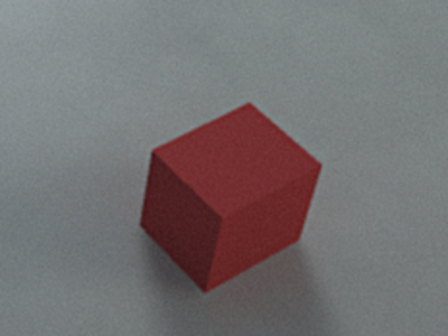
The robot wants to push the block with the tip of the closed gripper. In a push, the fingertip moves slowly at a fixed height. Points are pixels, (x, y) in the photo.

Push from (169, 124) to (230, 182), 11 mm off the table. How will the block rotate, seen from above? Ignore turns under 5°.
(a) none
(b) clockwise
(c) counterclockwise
b
